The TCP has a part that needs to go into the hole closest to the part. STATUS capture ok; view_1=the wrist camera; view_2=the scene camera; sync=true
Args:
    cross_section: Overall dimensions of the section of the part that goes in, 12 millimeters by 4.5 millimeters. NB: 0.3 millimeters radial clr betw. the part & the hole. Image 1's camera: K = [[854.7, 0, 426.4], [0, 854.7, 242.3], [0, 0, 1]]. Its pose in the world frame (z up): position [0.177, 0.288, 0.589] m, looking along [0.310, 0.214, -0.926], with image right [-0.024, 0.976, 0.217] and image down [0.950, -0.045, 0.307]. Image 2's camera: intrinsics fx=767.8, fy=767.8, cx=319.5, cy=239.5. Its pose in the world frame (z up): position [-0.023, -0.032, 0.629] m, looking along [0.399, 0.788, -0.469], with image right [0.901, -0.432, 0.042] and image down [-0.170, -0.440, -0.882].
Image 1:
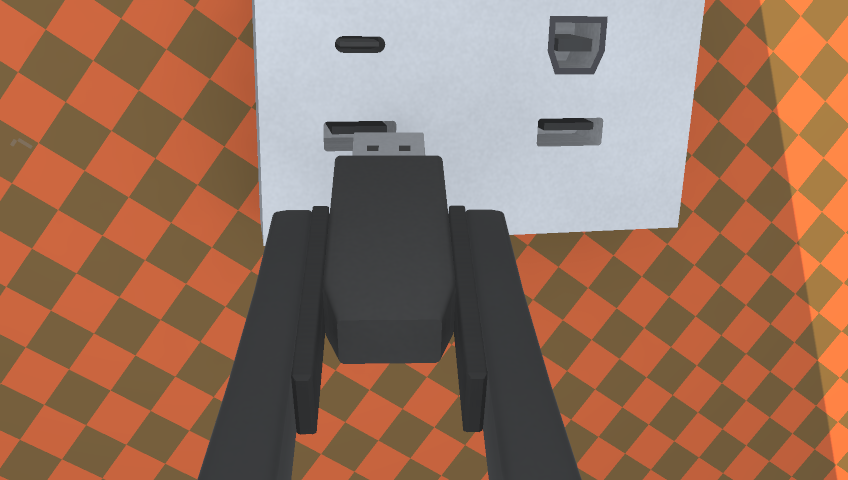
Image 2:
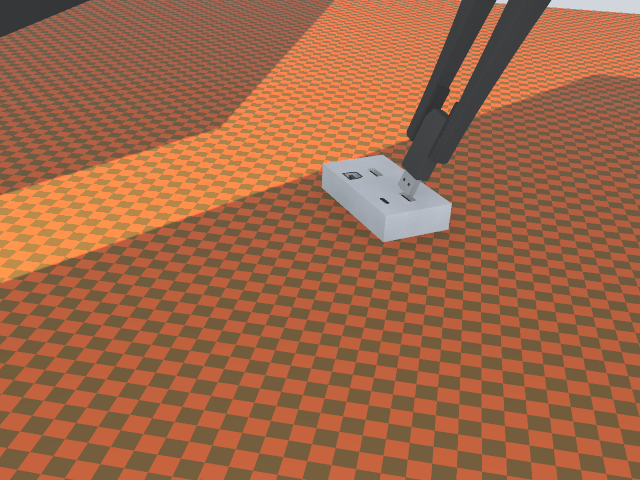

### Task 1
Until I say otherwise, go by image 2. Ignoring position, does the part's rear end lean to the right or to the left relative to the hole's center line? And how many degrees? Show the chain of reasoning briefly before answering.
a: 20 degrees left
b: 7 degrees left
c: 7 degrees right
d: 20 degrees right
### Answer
Tip at [405, 190]
50 mm back along its center line: [444, 115]
If it were straight, that would be at [413, 108]
The difference has a component of 31.1 px to the right
At about 1.81 px/mm, that's 31.1 / 1.81 = 17.2 mm
Its rear end leans asin(17.2 / 50) = 20° that way, so its tip points to the left
=> d
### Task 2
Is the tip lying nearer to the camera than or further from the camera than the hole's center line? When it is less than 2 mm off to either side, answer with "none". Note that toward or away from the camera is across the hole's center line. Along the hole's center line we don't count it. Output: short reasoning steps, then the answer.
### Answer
Image 2: tip at [405, 190], hole at [407, 196]
Image 1: tip at [388, 143], hole at [360, 136]
Let g be the gap along the axis, d the offset away from image 2's camera, and s the offset to the right in image 2
s ≈ -1.8 mm
In image 2 it looks 3.4 mm out along the axis: 0.91 g + 0.41 d = 3.4
In image 1 it looks 3.9 mm out along the axis: 0.24 g + 0.91 d + 0.33 s = 3.9
Solving: g = 1.7 mm, d = 4.5 mm
=> further
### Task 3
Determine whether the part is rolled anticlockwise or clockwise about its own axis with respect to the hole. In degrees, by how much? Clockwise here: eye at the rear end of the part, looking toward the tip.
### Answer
anticlockwise, 2 degrees
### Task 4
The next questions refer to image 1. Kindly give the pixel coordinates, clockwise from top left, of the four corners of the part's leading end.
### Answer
[353, 131], [423, 131], [423, 154], [354, 154]
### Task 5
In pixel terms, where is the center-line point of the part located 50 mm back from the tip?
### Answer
[389, 338]
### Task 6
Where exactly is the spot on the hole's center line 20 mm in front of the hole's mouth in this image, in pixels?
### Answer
[379, 161]
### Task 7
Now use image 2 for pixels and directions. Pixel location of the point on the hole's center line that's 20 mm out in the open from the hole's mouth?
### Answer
[410, 164]
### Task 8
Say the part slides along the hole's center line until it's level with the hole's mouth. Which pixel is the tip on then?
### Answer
[404, 193]
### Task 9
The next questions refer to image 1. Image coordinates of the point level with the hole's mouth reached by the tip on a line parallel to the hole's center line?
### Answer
[387, 141]
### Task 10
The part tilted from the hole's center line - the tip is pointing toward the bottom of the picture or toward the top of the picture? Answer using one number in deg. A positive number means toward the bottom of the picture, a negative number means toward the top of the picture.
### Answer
-17
